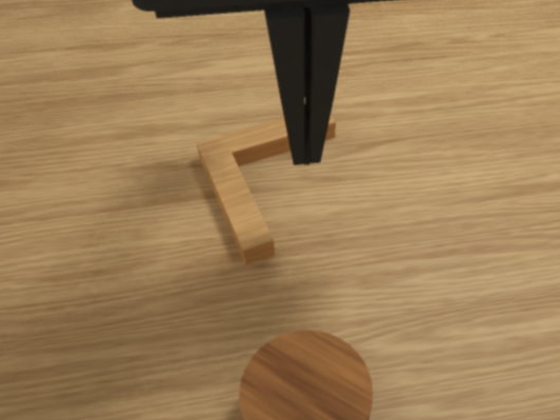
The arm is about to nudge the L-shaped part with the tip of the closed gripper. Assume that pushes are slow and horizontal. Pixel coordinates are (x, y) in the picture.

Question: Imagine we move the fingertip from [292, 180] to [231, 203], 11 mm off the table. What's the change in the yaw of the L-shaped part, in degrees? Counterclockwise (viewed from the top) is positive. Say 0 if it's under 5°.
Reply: -16
